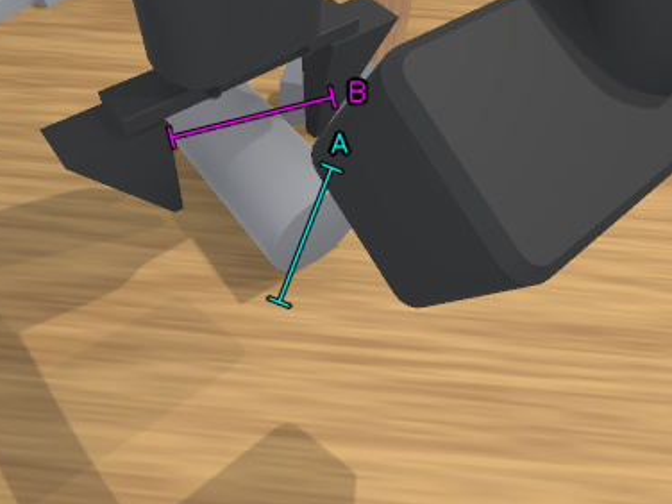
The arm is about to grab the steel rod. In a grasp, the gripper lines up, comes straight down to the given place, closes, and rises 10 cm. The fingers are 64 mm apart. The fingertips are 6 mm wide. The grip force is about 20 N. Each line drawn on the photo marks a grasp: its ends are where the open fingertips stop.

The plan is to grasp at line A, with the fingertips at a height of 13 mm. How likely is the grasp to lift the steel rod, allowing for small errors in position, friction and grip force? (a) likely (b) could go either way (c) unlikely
c
